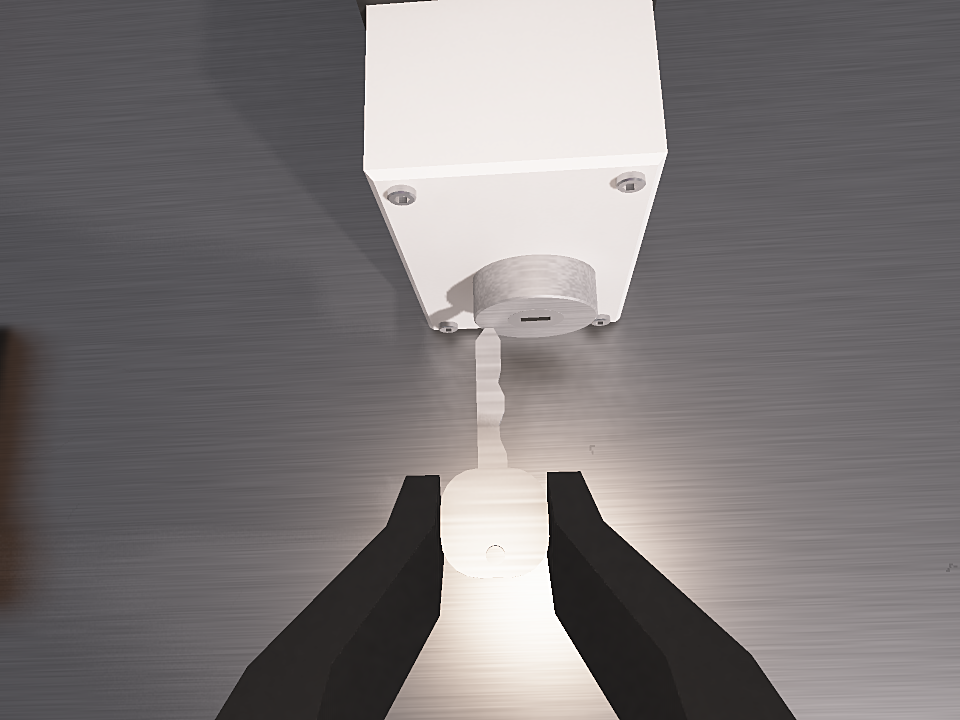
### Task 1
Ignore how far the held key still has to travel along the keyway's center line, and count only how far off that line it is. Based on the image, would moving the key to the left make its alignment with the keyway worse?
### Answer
Yes
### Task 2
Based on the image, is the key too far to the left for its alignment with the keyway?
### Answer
Yes
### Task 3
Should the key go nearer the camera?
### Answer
Yes
